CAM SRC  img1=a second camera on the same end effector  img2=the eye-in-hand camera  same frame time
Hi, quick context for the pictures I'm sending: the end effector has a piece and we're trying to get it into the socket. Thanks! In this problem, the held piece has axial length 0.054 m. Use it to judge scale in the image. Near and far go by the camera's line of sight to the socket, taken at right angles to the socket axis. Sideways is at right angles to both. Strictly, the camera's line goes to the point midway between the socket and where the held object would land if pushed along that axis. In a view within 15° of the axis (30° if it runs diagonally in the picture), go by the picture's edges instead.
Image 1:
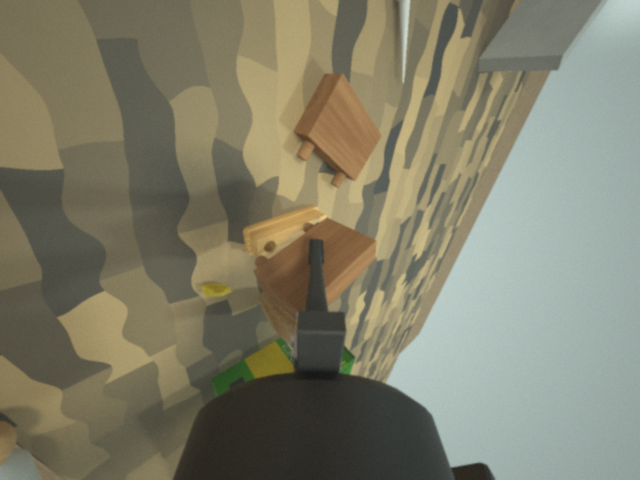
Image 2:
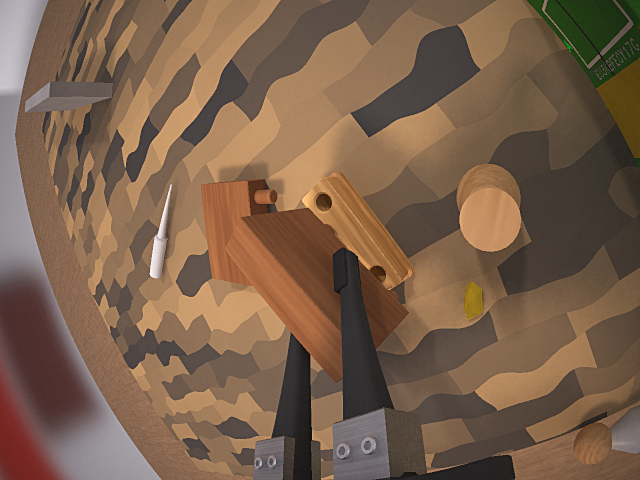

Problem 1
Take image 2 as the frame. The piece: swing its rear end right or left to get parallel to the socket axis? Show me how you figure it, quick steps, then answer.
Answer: Leading end at (358, 264)
50 mm back along its center line: (292, 296)
If it were straight, that would be at (301, 306)
The difference has a component of 9.8 px left
At about 2.55 px/mm, that's 9.8 / 2.55 = 3.8 mm
Its rear end leans asin(3.8 / 50) = 4° that way, so its leading end points right
=> Right

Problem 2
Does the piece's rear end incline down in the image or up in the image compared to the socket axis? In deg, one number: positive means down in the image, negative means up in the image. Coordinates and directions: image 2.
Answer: -3

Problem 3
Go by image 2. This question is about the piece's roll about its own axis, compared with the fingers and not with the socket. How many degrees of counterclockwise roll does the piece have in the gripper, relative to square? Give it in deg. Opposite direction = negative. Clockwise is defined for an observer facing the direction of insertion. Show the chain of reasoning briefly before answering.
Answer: Across its leading end, its midline runs from (322, 226) to (396, 304)
Square in the fingers, that would run from (328, 219) to (388, 309)
So it's rolled about 11° counterclockwise
=> 11

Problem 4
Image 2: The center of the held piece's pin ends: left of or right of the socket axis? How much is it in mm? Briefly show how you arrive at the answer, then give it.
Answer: Leading end at (358, 264), socket at (349, 238)
Gap along the axis ≈ 4.0 mm
Pushed straight in, it lands at (361, 261)
Its miss has a component of 12.9 px right
Scale that way ≈ 1.95 px/mm
Offset = 12.9 / 1.95 = 6.6 mm
=> Right, 6.6 mm

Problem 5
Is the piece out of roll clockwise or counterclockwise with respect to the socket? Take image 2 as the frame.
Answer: Counterclockwise

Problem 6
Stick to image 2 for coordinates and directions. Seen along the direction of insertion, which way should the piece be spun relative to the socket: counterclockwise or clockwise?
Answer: It should be spun clockwise.

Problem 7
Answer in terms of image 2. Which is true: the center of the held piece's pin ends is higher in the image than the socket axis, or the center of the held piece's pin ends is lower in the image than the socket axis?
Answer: Lower

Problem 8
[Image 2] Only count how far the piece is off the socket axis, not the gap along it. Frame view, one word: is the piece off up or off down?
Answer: down
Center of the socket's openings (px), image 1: (295, 236)
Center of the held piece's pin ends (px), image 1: (284, 242)
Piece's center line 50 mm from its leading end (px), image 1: (339, 278)
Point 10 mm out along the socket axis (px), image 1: (303, 243)
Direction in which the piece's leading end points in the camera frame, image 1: [-0.70, -0.39, 0.59]
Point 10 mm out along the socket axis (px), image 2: (340, 243)
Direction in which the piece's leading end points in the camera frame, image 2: [0.55, -0.16, 0.82]
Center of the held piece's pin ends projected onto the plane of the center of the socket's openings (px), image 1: (281, 240)

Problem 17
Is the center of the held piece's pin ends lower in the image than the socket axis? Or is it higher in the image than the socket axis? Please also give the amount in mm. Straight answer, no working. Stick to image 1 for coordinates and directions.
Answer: Lower, 8.2 mm
